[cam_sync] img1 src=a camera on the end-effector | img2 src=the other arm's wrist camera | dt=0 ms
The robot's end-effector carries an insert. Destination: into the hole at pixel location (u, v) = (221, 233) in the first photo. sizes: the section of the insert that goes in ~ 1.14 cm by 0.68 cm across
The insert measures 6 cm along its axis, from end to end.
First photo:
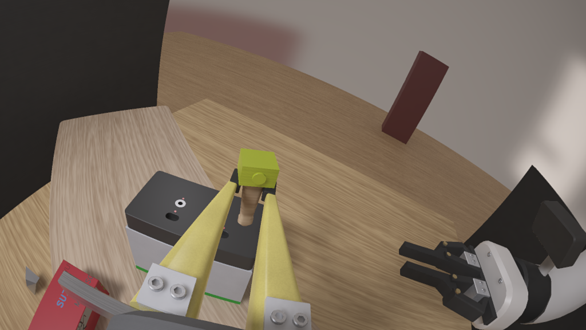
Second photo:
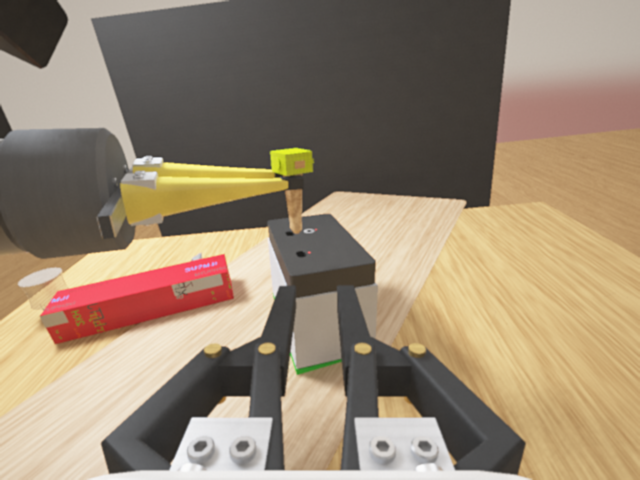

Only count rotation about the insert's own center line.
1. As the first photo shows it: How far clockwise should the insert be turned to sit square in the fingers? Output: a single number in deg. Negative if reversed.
14.5
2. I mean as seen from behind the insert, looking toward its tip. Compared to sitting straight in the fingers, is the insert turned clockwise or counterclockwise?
counterclockwise
